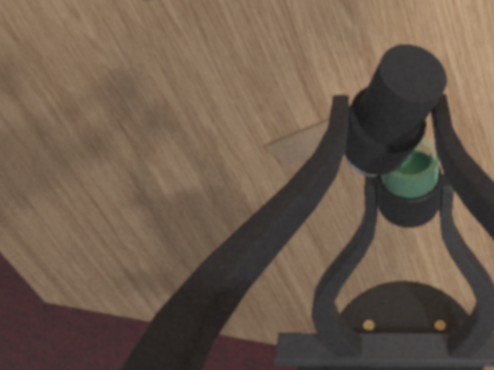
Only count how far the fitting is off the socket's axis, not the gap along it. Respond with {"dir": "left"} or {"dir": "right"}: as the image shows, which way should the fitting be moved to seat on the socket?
{"dir": "right"}

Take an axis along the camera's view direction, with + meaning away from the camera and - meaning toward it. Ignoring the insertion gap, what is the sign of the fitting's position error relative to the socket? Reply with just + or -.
-

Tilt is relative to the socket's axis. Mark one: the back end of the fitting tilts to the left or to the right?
right

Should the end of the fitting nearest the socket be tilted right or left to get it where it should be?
right

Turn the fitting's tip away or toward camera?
toward
